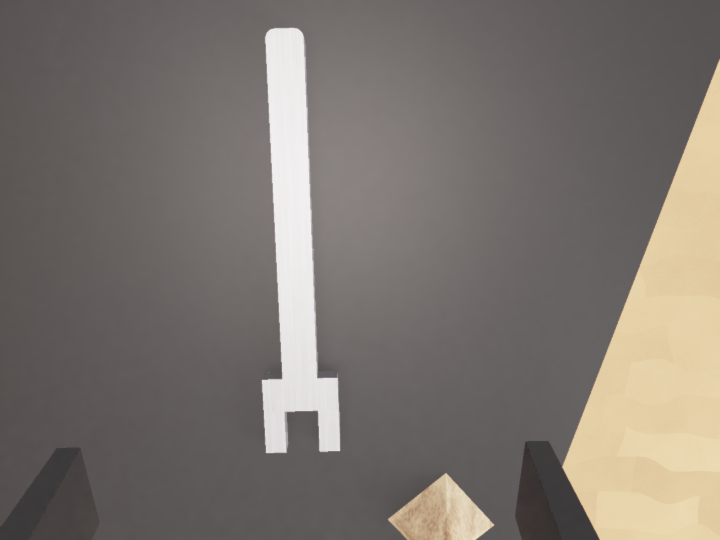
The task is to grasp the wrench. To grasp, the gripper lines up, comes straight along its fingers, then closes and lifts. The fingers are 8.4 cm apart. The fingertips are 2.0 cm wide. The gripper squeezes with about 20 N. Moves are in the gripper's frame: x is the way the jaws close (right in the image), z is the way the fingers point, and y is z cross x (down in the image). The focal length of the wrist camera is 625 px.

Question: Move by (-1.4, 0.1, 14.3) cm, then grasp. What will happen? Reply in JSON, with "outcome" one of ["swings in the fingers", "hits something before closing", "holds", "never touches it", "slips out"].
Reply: {"outcome": "never touches it"}

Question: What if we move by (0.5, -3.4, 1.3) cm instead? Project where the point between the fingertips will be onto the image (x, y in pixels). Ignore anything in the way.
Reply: (329, 298)

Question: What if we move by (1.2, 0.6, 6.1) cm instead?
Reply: (362, 341)
